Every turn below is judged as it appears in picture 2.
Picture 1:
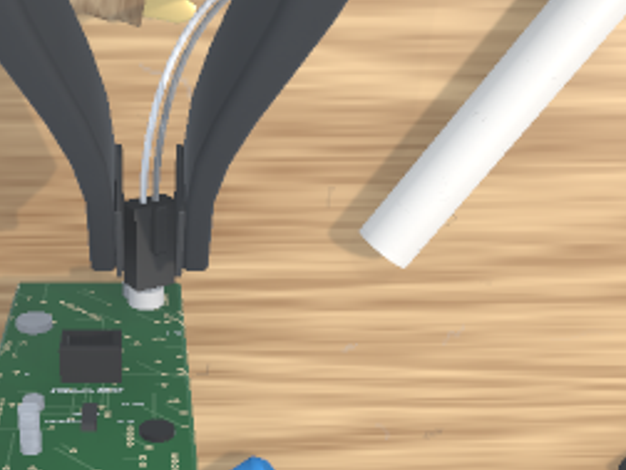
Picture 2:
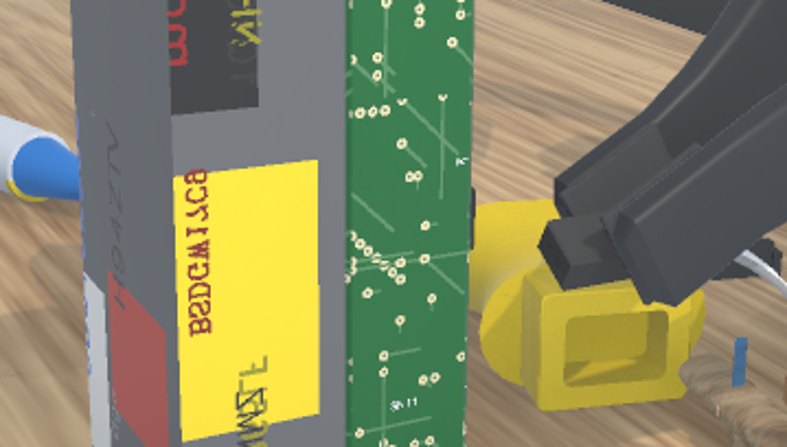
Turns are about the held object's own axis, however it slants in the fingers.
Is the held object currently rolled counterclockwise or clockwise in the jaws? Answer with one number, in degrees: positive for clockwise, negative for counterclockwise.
30

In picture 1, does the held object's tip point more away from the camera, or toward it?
Away
